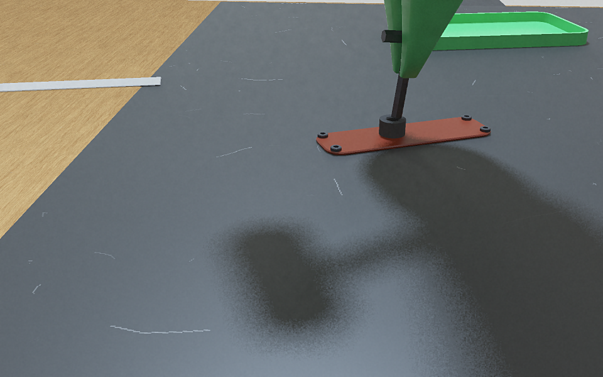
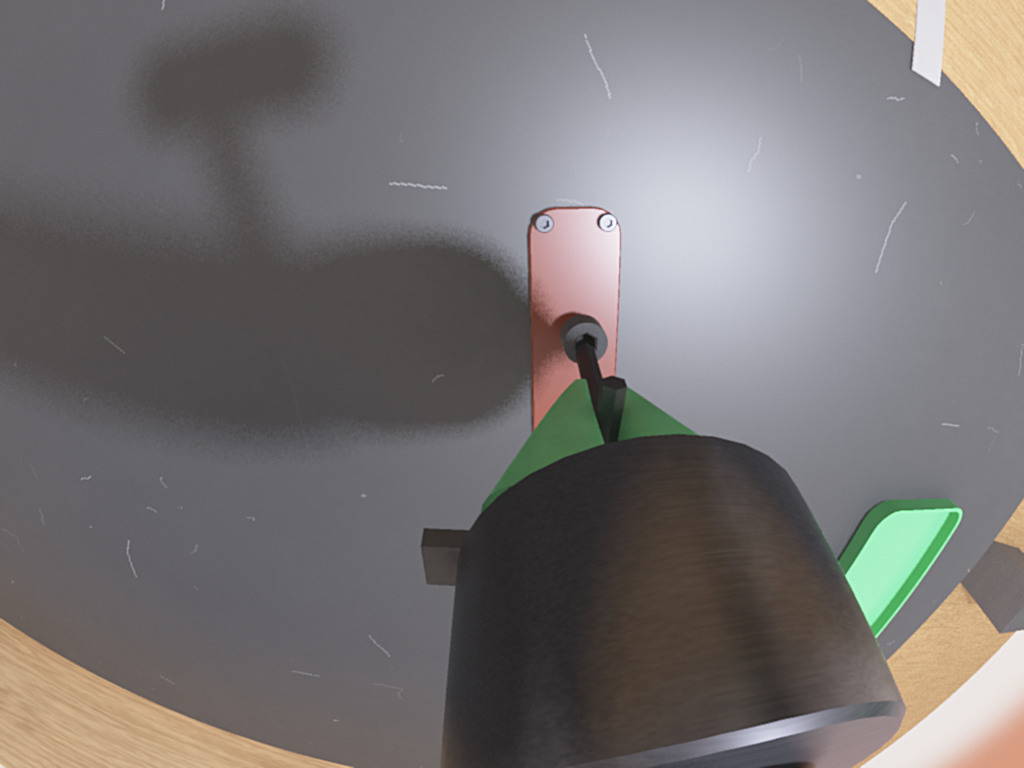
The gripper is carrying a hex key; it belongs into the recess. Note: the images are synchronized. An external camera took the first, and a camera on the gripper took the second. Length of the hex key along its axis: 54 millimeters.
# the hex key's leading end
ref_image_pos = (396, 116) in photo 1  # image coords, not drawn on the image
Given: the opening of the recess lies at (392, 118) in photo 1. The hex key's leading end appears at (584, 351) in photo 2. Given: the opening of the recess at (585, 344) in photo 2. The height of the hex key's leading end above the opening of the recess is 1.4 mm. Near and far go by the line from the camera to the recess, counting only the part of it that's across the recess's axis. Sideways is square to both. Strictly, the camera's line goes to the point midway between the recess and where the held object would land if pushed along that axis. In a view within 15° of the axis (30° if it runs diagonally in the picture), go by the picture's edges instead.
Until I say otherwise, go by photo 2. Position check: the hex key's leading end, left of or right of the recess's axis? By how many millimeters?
1.5 mm left
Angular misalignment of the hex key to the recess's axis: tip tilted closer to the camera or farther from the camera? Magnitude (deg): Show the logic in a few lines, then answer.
Tip at (584, 351)
50 mm back along its center line: (605, 435)
If it were straight, that would be at (614, 420)
The difference has a component of 10.4 px farther from the camera
At about 2.96 px/mm, that's 10.4 / 2.96 = 3.5 mm
Its back end leans asin(3.5 / 50) = 4° that way, so its tip points closer to the camera
So: 4 deg closer
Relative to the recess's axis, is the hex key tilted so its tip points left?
No
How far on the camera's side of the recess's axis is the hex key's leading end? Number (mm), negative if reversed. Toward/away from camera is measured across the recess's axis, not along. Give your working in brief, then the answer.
Photo 2: tip at (584, 351), recess at (585, 344)
Photo 1: tip at (396, 116), recess at (392, 118)
Let g be the gap along the axis, d the offset away from photo 2's camera, and s the offset to the right in photo 2
s ≈ -1.5 mm
In photo 2 it looks 2.0 mm out along the axis: 0.41 g + 0.91 d + 0.01 s = 2.0
In photo 1 it looks 1.4 mm out along the axis: 0.94 g + 0.26 d + 0.21 s = 1.4
Solving: g = 1.4 mm, d = 1.6 mm
So: -1.6
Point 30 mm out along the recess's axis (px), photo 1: (395, 72)
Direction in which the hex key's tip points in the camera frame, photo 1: [-0.11, 0.89, 0.44]
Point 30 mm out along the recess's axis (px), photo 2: (602, 379)
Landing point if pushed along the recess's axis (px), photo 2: (583, 349)
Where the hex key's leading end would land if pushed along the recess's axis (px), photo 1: (396, 118)
